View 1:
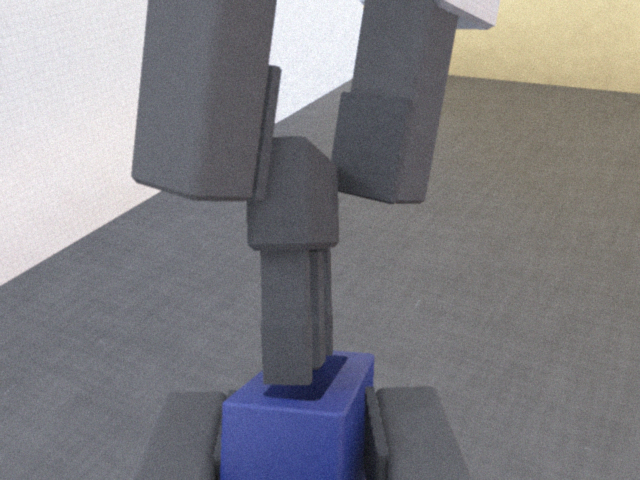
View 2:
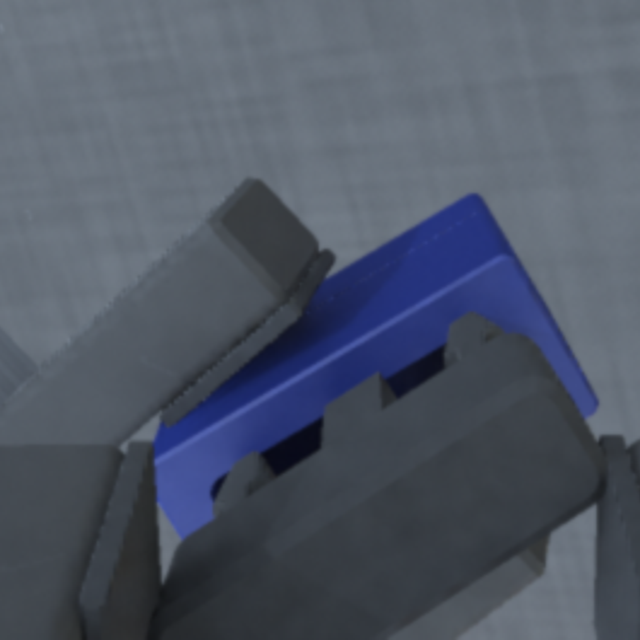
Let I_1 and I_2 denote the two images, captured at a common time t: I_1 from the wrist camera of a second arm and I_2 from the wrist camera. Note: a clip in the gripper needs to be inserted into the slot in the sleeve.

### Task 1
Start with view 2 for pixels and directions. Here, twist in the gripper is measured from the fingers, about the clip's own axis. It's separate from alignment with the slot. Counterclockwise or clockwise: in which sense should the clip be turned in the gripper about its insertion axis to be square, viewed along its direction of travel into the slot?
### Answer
Clockwise
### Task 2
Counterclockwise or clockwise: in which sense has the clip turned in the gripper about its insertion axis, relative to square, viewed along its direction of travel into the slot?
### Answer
Counterclockwise
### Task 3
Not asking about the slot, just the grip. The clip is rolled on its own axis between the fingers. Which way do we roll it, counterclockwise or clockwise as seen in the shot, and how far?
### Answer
Clockwise, 32°
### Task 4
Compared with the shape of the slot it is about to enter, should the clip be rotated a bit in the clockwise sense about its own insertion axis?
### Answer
Yes
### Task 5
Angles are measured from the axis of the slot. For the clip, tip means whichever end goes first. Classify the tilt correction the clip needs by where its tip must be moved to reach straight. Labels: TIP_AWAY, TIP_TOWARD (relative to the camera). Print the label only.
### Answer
TIP_TOWARD
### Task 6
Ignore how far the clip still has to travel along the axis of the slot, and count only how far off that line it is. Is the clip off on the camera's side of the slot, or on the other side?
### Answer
the camera's side
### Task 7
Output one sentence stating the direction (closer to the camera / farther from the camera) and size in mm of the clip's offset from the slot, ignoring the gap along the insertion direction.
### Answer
The clip is 2.2 mm closer to the camera.
